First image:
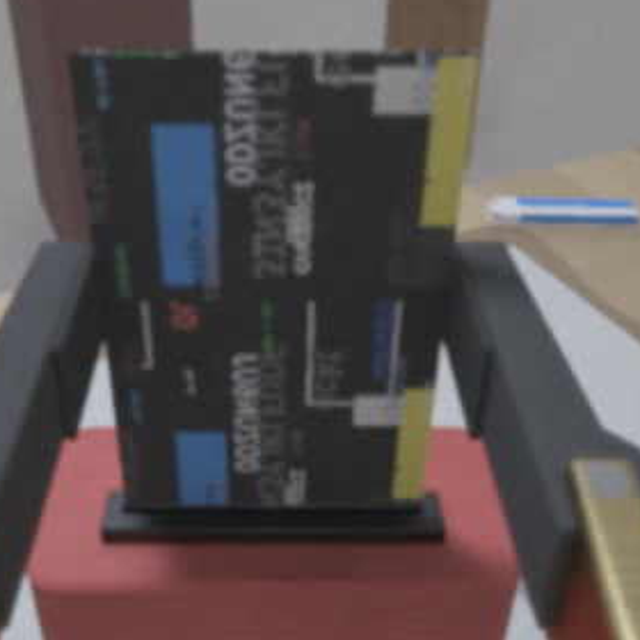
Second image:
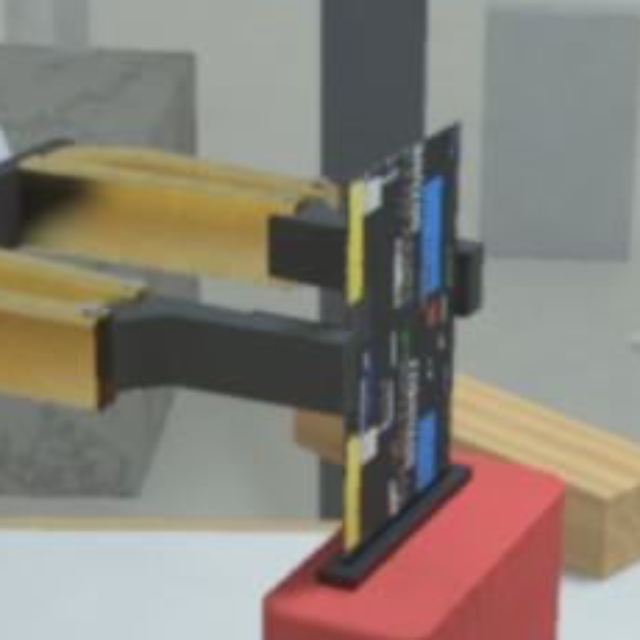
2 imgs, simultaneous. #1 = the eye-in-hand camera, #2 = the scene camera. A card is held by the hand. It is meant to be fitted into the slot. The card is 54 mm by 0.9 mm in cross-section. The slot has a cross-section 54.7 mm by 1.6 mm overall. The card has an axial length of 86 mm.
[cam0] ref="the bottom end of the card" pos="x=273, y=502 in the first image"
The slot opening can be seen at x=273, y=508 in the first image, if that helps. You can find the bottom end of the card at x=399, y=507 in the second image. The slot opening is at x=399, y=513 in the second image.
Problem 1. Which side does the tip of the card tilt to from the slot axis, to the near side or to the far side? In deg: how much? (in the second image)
Far side, 0.1 degrees
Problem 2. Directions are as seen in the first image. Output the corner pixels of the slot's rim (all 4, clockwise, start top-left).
x=129, y=505, x=417, y=505, x=418, y=512, x=127, y=512
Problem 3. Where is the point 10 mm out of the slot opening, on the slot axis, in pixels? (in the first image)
x=273, y=470
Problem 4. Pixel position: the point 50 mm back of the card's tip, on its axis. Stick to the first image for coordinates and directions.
x=273, y=277
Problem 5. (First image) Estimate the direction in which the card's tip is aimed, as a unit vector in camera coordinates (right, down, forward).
[0.00, 0.86, 0.50]
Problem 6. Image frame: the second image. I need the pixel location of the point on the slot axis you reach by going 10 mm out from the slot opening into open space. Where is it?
x=399, y=474
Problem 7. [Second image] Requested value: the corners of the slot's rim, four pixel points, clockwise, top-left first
x=342, y=562, x=445, y=467, x=451, y=469, x=348, y=564
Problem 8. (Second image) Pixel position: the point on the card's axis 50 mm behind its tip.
x=403, y=305
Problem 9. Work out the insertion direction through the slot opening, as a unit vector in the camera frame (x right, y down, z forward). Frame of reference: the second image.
[-0.08, 0.93, 0.35]
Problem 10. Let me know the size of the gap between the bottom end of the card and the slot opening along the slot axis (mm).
1.6 mm
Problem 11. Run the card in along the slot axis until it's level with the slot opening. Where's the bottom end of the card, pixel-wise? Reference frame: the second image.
x=399, y=513
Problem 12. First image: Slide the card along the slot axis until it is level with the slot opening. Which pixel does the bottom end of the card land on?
x=273, y=508
